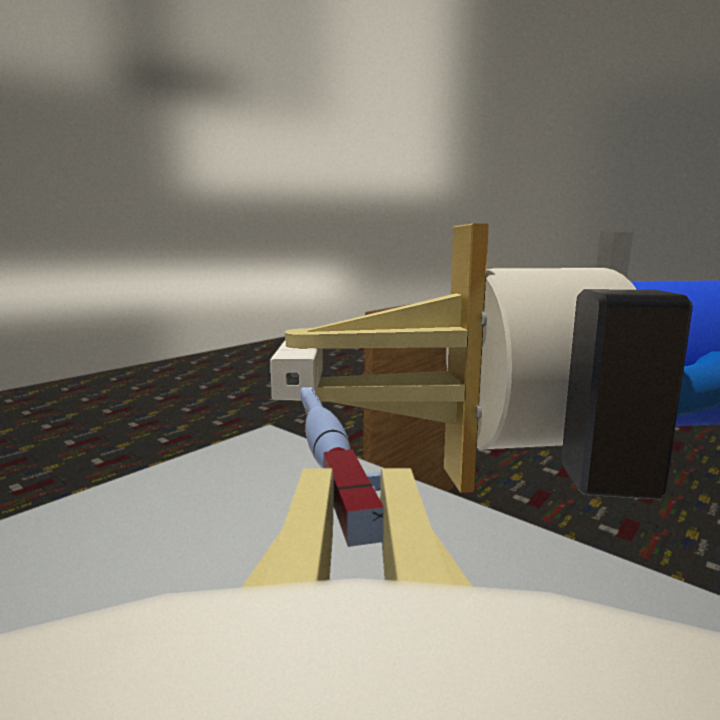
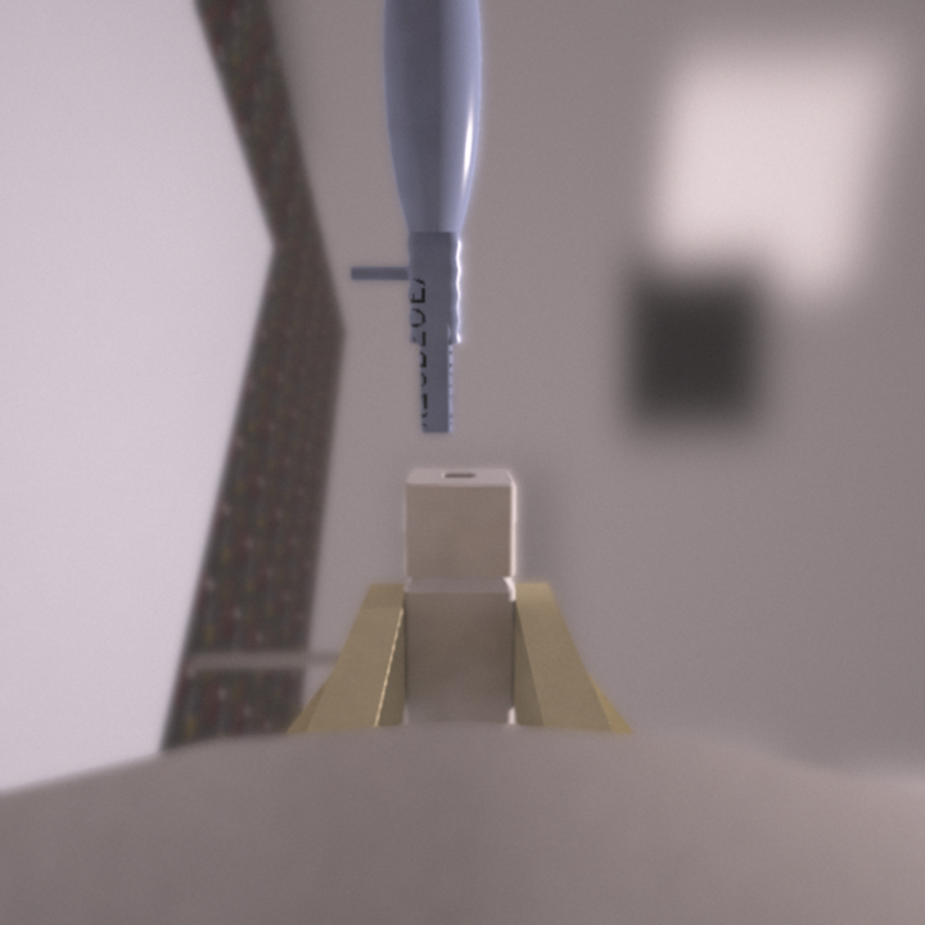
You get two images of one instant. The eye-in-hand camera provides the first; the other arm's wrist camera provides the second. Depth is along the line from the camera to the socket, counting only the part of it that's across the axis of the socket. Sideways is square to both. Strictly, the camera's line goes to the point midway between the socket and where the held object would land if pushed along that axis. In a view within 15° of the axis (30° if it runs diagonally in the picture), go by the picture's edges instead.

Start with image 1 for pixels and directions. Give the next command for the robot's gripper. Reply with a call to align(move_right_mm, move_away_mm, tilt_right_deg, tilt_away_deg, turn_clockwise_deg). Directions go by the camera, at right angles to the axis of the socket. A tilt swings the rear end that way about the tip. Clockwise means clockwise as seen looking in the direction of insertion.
align(-5.8, -0.6, -12, 5, 0)

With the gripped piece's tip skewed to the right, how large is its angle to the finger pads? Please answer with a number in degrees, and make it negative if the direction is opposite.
-13
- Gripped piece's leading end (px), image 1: (306,393)
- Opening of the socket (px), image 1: (292,379)
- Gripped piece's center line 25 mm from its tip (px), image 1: (318,420)
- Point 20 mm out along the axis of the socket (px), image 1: (283,397)
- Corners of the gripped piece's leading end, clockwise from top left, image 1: (300,387), (312,386), (313,399), (300,399)
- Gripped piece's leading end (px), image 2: (437,429)
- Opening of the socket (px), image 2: (459,474)
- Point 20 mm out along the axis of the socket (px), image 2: (459,321)
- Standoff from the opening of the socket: 6.5 mm
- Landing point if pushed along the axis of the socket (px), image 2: (437,481)
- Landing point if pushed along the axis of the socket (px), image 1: (308,387)
